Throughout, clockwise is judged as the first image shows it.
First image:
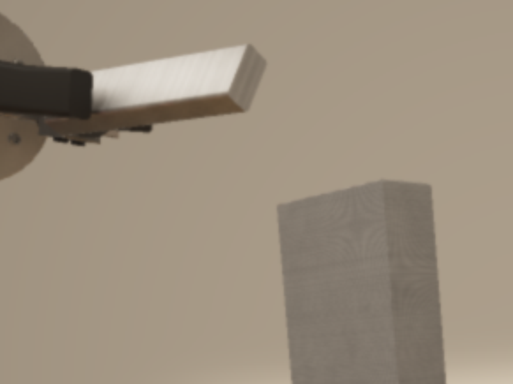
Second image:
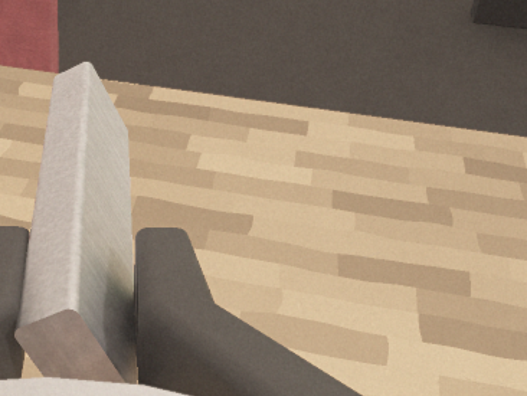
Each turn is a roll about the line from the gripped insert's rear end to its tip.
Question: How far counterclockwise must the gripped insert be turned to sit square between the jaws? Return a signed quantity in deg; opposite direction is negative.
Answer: 27

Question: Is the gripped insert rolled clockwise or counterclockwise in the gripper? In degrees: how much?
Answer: 27° clockwise

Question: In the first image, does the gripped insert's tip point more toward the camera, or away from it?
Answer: Toward
